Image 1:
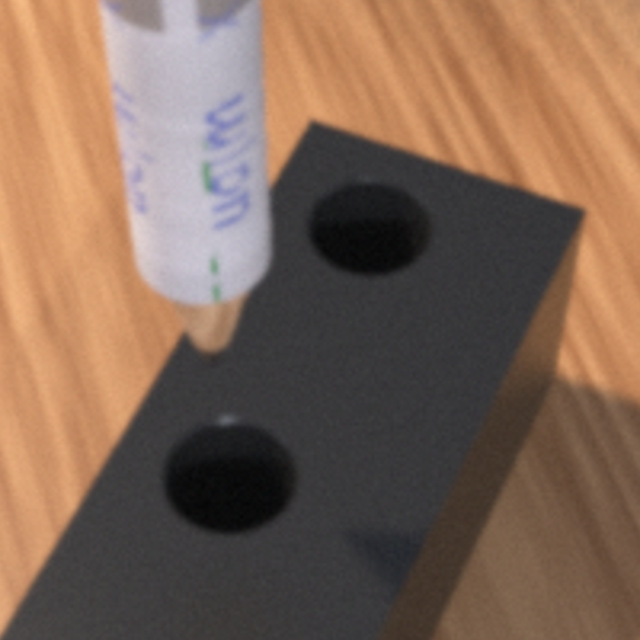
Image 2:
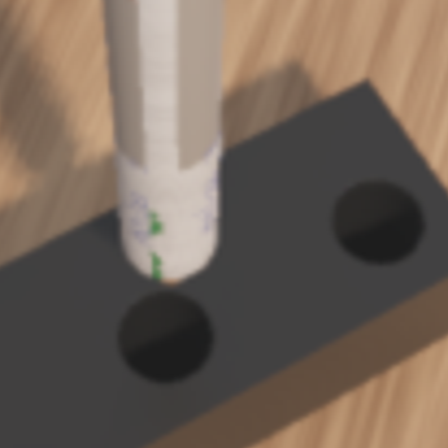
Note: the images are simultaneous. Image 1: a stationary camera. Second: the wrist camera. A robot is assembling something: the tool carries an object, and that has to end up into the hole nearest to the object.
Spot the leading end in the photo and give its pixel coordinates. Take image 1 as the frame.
[213, 361]
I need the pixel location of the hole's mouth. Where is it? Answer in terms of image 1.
[230, 475]
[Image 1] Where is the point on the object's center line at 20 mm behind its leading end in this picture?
[201, 230]
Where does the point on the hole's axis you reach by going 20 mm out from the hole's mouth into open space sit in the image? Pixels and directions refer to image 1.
[221, 369]
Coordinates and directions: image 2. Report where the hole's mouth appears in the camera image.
[165, 335]
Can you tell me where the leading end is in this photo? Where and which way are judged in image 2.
[170, 282]
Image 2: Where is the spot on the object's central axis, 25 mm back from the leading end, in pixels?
[168, 211]
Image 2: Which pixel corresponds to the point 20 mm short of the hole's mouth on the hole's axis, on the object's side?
[163, 288]
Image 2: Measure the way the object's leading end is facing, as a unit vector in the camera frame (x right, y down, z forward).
[0.01, 0.52, 0.86]
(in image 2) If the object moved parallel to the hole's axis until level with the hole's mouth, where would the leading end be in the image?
[171, 334]
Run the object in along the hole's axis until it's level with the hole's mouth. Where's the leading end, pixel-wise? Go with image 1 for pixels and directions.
[223, 480]
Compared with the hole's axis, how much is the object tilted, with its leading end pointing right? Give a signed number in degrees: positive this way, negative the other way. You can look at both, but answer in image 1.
0.0
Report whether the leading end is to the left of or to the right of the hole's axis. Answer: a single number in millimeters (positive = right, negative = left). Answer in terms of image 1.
-0.8
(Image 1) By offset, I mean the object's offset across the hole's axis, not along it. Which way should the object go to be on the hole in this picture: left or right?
right
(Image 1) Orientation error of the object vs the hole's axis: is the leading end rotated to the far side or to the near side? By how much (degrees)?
0.0°
